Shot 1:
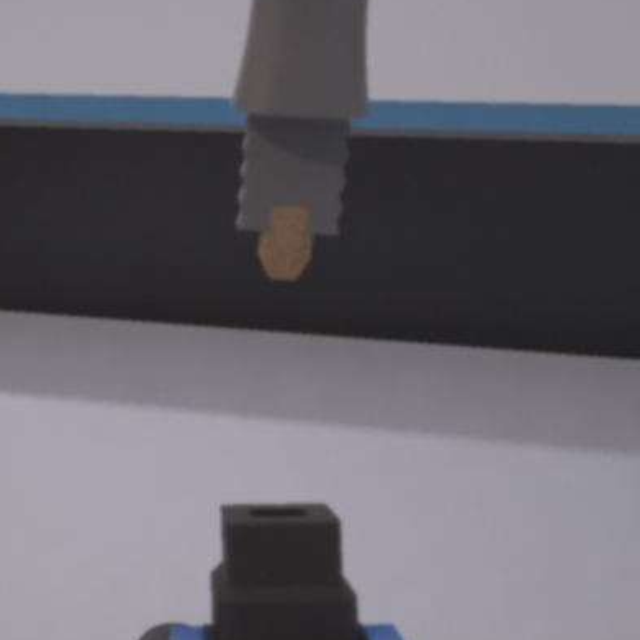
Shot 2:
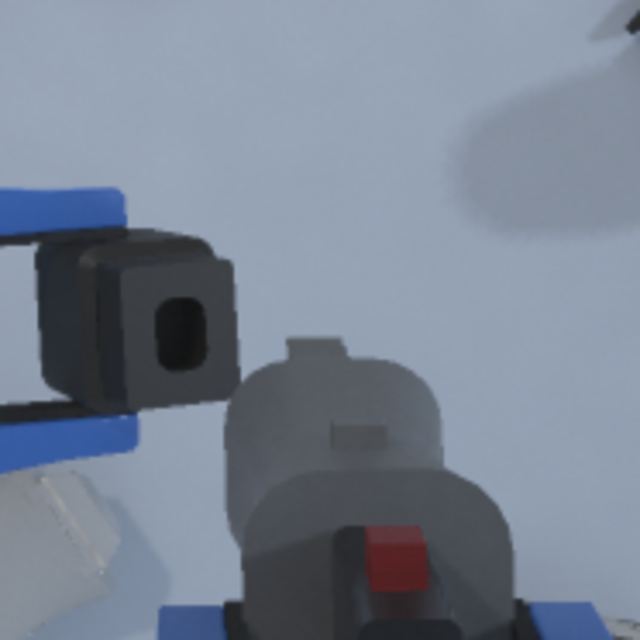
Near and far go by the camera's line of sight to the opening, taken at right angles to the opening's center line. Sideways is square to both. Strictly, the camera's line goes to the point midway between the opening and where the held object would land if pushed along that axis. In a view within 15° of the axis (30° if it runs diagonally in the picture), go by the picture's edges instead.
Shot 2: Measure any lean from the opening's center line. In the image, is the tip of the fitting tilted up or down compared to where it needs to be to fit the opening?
up

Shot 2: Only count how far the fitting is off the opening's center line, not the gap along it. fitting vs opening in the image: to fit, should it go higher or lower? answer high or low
high

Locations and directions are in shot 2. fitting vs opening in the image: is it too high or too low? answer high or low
low

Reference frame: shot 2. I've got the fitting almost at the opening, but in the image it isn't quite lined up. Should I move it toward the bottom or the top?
top

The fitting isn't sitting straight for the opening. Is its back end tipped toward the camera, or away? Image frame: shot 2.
Toward
